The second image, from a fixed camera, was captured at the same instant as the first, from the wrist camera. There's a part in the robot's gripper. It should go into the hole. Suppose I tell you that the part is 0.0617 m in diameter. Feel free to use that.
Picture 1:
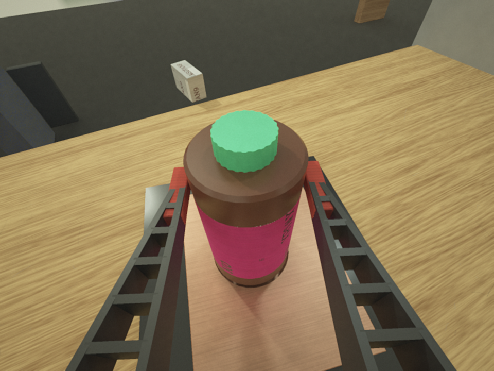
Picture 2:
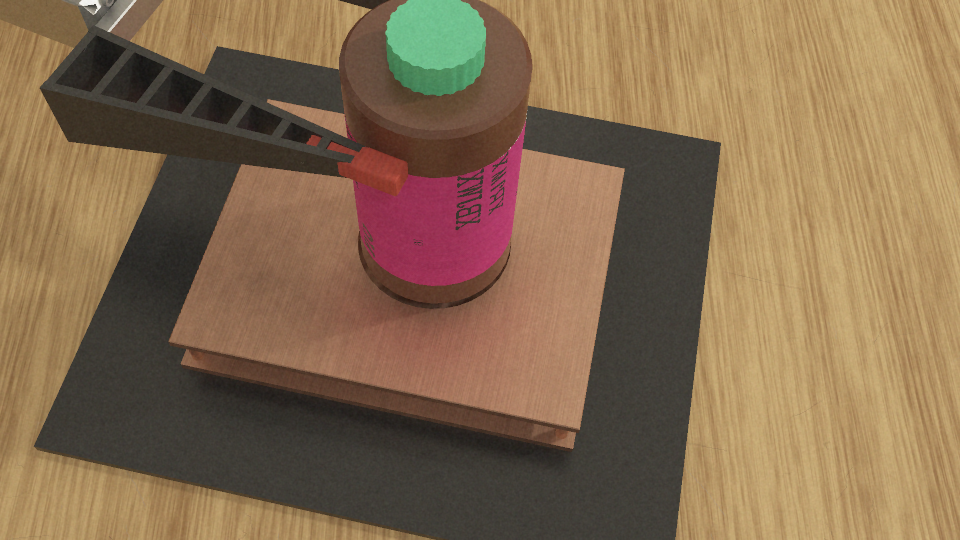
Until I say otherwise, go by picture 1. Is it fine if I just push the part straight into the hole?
Yes. It's lined up and straight, so slide it straight in.
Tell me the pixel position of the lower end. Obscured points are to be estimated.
[250, 248]
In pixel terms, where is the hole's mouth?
[250, 248]
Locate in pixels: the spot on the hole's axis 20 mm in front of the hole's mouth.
[250, 237]
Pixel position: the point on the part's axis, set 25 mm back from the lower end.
[249, 234]
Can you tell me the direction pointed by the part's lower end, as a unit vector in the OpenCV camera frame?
[0.03, 0.64, 0.77]
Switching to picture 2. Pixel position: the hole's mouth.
[434, 240]
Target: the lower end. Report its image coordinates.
[436, 239]
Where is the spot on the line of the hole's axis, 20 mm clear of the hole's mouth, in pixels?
[434, 214]
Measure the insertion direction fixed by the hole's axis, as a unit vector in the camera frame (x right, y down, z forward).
[-0.04, 0.49, 0.87]
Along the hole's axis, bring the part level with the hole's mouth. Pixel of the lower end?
[436, 240]
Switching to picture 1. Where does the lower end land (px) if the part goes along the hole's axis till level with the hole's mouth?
[250, 248]
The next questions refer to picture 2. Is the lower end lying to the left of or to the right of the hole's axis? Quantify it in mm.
0.6 mm right
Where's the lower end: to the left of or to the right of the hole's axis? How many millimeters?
0.6 mm right
